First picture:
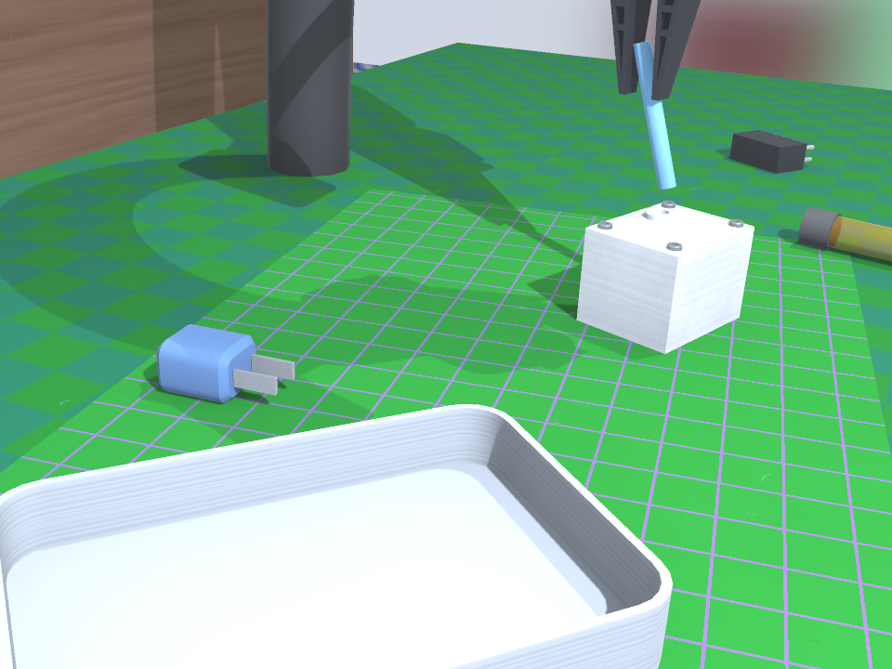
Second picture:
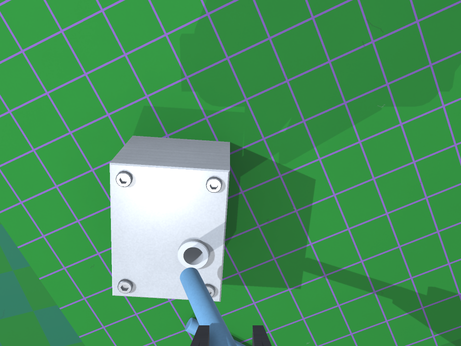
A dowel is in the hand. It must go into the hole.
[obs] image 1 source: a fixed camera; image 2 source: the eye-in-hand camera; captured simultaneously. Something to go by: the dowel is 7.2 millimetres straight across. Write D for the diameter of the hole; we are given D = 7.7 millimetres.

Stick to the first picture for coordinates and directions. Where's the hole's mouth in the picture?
[659, 211]
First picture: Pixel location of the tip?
[667, 188]
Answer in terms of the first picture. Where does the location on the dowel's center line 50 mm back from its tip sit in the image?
[646, 66]
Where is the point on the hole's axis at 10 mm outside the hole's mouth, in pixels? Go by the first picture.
[662, 188]
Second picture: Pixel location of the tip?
[189, 275]
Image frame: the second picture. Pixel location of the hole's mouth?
[193, 256]
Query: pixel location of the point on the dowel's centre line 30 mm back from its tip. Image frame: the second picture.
[212, 324]
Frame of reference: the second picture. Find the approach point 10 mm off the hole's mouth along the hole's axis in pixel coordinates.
[191, 269]
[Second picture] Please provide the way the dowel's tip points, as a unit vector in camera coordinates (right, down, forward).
[-0.32, -0.28, 0.91]
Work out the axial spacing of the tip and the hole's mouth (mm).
9.6 mm
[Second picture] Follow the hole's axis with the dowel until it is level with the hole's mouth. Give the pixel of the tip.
[191, 262]
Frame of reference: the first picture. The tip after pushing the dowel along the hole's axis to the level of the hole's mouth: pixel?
[664, 210]
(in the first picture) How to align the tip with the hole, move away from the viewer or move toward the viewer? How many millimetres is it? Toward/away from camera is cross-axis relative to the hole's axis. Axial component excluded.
toward, 2.0 mm
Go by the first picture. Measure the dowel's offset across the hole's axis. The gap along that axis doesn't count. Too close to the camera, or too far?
Too far.
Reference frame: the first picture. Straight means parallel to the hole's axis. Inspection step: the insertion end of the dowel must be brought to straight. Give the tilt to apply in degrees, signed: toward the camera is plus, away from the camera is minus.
-7.5°
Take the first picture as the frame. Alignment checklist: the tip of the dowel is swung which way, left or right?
right
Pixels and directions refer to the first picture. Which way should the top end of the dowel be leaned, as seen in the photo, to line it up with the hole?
Right
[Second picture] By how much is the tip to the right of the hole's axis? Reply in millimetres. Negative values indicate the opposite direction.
-0.3
